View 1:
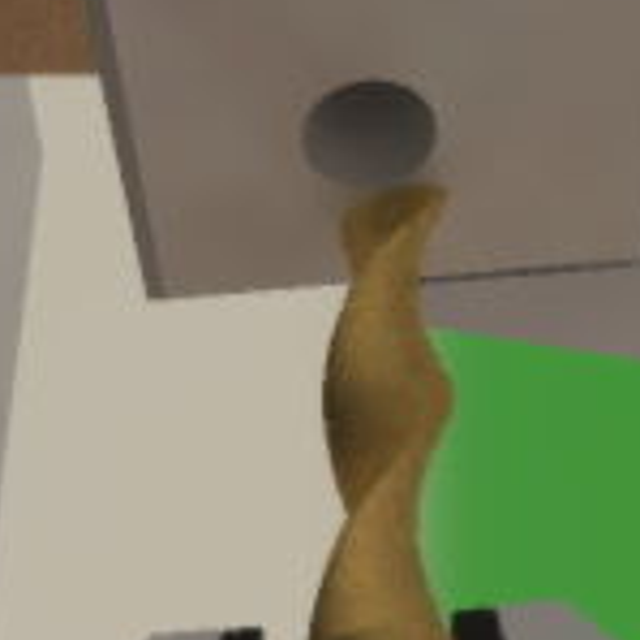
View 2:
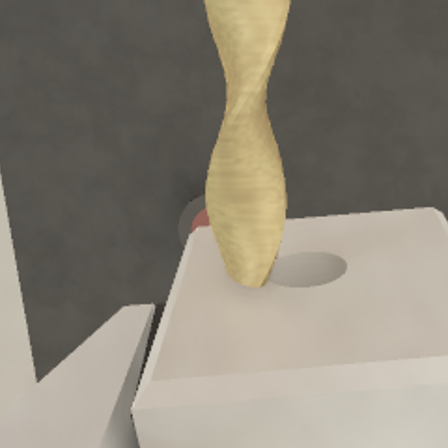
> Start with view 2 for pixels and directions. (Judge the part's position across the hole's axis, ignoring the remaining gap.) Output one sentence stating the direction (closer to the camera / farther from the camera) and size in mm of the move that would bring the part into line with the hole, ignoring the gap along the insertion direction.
Move it 1.1 mm farther from the camera.

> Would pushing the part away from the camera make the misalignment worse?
No

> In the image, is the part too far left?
Yes

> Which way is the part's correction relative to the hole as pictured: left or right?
Right

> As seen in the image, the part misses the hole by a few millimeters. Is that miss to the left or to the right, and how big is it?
To the left, 6.9 mm

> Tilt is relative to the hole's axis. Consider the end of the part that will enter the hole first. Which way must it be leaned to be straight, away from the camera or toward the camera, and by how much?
Away from the camera, 6°

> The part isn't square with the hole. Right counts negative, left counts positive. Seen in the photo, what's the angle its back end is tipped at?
-7°

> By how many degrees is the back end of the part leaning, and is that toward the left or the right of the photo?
7°, toward the right.
